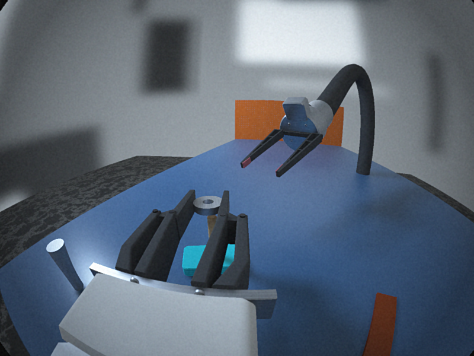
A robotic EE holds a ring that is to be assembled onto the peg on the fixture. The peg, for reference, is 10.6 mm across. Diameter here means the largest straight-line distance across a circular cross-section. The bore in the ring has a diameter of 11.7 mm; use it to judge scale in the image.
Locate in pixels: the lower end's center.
(208,208)
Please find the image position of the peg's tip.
(211,216)
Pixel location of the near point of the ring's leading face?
(208,215)
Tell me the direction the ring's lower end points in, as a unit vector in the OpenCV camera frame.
[-0.01, 0.96, 0.29]
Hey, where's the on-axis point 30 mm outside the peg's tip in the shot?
(210,190)
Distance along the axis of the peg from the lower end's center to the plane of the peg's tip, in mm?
9 mm
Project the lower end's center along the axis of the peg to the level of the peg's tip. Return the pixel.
(209,216)
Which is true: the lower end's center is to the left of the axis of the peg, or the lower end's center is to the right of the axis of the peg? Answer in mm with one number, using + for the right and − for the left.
-3
